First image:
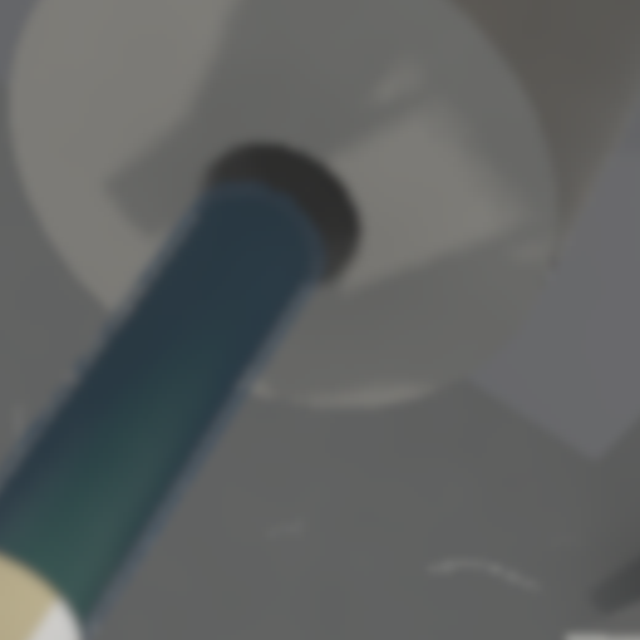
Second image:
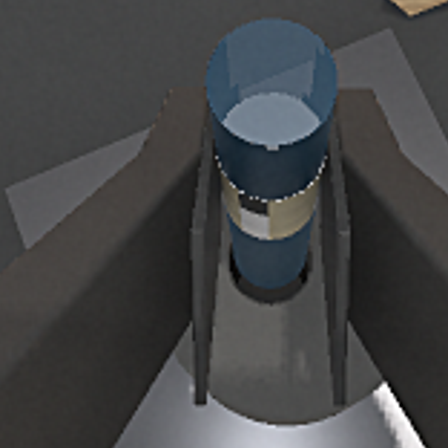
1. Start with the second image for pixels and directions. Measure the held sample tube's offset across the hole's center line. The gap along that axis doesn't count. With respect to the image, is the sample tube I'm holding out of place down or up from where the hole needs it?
up
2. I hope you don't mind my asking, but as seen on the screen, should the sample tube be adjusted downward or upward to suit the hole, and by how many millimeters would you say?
Downward, 1 mm
